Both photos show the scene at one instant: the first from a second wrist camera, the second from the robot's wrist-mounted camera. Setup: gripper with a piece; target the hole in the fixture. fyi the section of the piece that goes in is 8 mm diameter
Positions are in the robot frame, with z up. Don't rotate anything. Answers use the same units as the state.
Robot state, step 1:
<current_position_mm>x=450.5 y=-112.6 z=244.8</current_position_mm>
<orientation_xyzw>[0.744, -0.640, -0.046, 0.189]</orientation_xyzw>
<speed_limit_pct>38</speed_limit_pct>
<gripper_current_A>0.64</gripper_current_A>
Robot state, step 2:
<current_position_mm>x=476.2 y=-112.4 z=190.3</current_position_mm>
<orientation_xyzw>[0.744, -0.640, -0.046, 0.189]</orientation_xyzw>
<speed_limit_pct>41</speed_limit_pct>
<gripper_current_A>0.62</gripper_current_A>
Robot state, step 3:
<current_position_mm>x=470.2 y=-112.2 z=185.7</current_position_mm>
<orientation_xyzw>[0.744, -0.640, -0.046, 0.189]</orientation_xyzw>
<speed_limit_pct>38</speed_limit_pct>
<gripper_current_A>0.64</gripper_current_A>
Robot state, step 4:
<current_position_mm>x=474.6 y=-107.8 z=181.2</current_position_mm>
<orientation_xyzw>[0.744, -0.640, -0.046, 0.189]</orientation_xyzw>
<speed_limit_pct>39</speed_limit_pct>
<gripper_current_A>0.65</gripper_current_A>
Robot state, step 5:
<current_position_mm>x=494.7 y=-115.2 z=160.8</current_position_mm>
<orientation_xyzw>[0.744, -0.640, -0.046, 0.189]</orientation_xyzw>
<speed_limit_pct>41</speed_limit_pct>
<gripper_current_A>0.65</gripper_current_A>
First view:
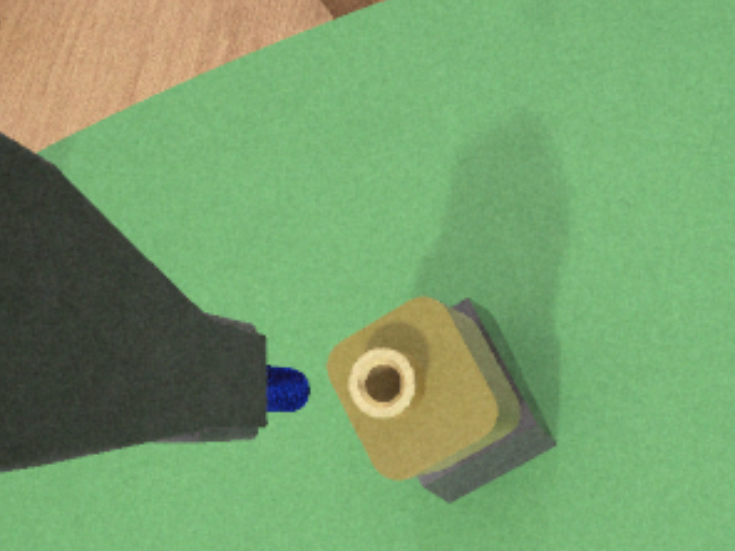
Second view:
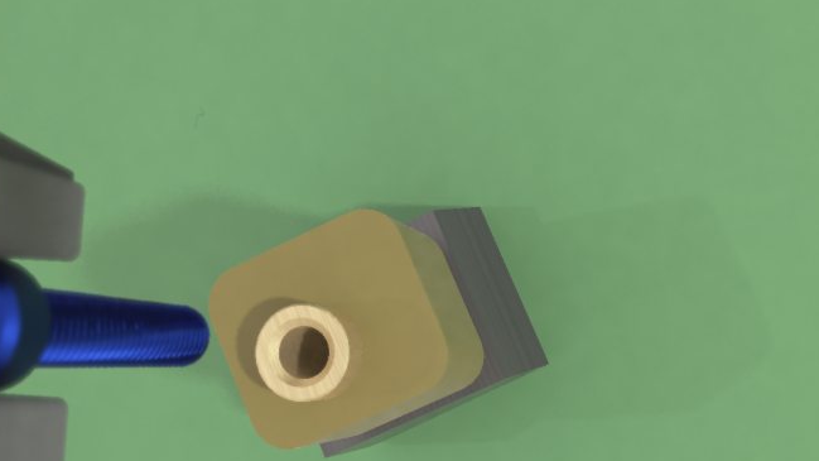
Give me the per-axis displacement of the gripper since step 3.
x=24.5 y=-3.0 z=-24.9

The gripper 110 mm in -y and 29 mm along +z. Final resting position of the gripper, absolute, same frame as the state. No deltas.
x=494.7 y=-225.2 z=189.8

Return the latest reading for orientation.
[0.744, -0.640, -0.046, 0.189]
